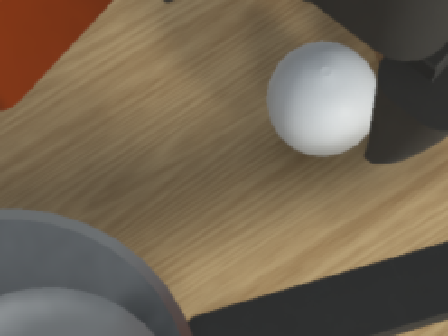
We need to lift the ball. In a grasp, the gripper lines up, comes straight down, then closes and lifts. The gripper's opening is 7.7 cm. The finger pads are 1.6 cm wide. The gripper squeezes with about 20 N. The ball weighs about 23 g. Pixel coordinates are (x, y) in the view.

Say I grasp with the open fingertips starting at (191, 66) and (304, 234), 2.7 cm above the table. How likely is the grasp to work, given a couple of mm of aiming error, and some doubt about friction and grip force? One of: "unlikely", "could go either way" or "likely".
unlikely
